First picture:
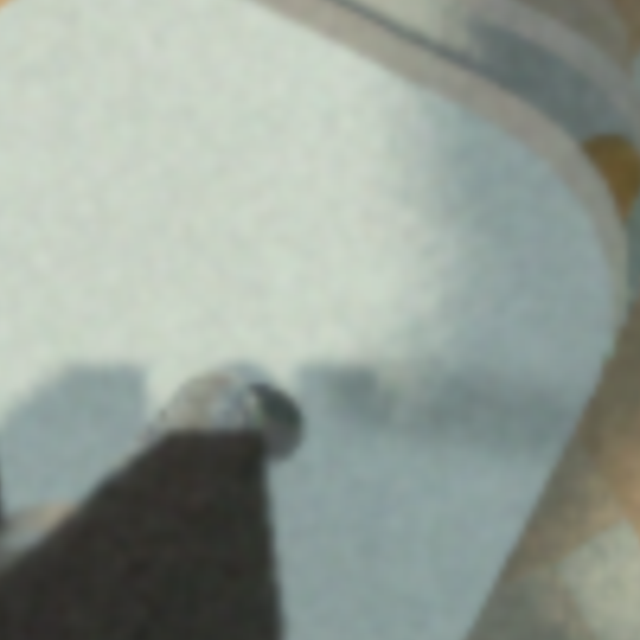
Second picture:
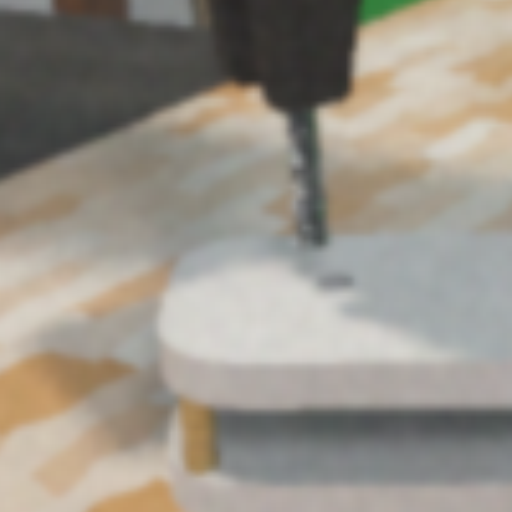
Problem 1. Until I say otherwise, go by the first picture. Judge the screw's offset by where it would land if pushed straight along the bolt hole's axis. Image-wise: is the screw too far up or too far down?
Too far up
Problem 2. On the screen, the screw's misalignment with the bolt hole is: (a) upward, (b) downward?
(a) upward
